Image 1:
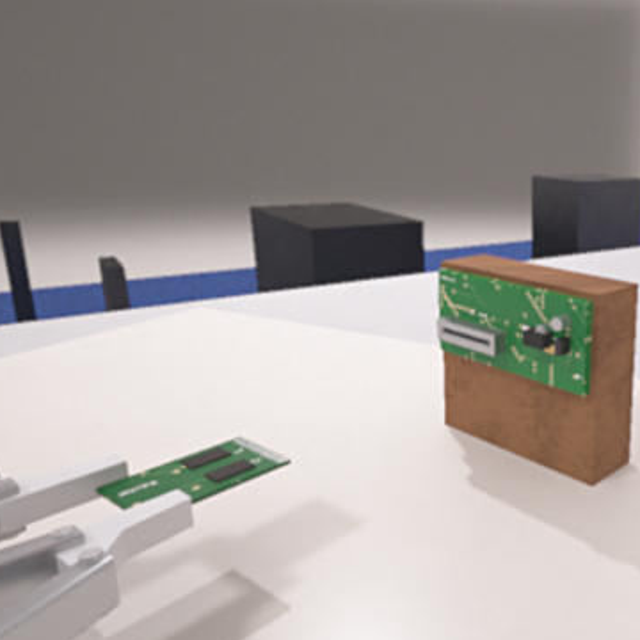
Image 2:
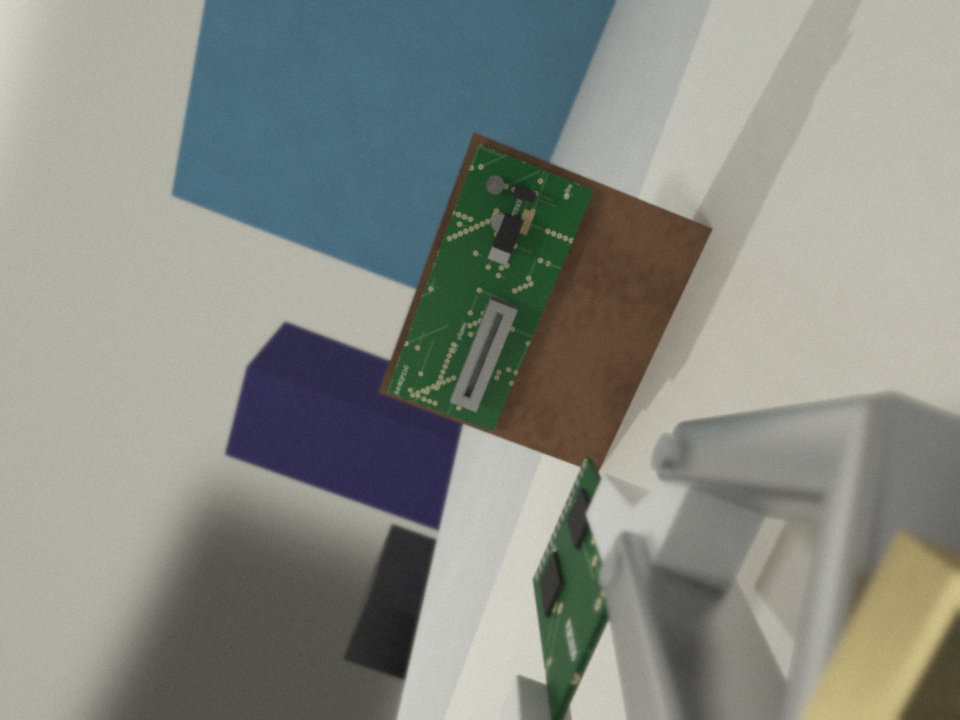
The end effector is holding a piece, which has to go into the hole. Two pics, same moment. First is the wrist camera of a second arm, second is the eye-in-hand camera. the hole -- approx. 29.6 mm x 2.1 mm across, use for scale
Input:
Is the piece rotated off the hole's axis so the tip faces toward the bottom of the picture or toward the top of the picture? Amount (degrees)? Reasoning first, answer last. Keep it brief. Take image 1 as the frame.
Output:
Tip at [265, 449]
30 mm back along its center line: [173, 484]
If it were straight, that would be at [169, 483]
The difference has a component of 2.5 px toward the bottom of the picture
At about 3.26 px/mm, that's 2.5 / 3.26 = 0.8 mm
Its rear end leans asin(0.8 / 30) = 2° that way, so its tip points toward the top of the picture
So: 2 deg up
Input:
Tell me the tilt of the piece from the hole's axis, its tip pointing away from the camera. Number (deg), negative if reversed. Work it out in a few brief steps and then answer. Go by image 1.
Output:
If it were straight, the piece would be seen about 67° from end-on
It's seen about 62° from end-on
Its rear end leans 67 - 62 = 5° nearer to the camera, so its tip points further from the camera
So: 5
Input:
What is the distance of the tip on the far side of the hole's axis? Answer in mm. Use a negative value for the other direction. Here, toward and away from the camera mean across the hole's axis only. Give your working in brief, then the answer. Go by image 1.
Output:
Image 1: tip at [265, 449], hole at [464, 336]
Image 2: tip at [562, 519], hole at [483, 357]
Let g be the gap along the axis, d the offset away from image 1's camera, and s the offset downward in image 1
s ≈ 17.5 mm
In image 1 it looks 75.1 mm out along the axis: 0.77 g + 0.64 d - 0.02 s = 75.1
In image 2 it looks 32.4 mm out along the axis: 0.27 g + 0.95 d - 0.14 s = 32.4
Solving: g = 88.4 mm, d = 11.6 mm
So: 11.6
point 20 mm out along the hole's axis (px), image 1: [428, 347]
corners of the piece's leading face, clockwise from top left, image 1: [240, 436], [291, 459], [291, 463], [241, 440]
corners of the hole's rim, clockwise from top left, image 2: [497, 314], [503, 316], [469, 398], [464, 396]
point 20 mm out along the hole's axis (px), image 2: [481, 375]
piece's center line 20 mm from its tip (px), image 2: [573, 564]
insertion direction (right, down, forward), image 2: [0.02, -0.27, 0.96]
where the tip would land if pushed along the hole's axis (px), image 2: [539, 388]
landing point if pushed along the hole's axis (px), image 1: [460, 380]
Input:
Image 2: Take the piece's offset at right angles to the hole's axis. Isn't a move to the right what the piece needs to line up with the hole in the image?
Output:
No
